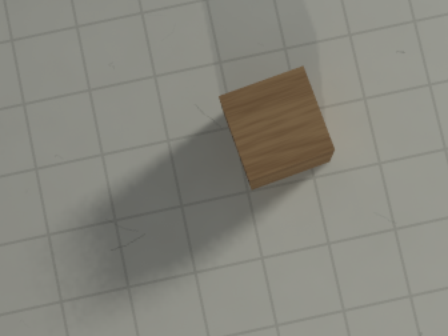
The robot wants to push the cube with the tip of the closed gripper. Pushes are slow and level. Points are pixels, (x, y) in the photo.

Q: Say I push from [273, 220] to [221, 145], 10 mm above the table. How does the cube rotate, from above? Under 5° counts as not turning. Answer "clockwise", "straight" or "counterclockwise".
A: clockwise
